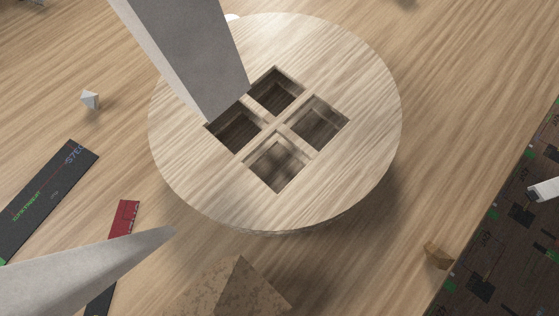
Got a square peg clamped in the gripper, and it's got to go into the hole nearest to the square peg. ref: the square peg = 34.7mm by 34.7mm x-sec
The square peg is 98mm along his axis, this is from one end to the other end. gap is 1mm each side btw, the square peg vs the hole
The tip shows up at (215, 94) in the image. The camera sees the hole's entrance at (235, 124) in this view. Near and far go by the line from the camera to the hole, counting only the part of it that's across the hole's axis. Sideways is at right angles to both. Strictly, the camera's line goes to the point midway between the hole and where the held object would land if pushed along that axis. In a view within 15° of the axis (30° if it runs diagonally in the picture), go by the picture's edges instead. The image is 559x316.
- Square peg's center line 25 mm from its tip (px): (198, 63)
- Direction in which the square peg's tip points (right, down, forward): [0.18, 0.49, 0.85]
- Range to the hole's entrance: 21.6 cm
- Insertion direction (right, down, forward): [0.04, 0.38, 0.93]
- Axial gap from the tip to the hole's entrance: 43 mm
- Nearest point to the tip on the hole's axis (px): (223, 91)
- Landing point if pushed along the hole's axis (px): (229, 127)
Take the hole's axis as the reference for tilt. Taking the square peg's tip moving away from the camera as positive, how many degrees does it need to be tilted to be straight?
11°
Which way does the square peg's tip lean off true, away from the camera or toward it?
Toward
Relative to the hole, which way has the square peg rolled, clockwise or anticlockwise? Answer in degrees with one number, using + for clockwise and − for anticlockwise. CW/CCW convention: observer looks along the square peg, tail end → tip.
0
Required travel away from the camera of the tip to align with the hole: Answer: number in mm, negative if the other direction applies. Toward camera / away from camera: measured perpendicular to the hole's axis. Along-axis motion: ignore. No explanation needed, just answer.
0
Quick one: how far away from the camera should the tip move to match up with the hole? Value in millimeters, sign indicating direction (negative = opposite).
0
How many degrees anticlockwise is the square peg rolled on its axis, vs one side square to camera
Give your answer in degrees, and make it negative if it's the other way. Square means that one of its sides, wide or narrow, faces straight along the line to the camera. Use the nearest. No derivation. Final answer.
18
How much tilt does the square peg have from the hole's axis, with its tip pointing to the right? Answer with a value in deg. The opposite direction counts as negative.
5
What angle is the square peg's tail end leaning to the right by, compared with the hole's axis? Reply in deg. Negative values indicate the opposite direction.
-5
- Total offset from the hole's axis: 5 mm
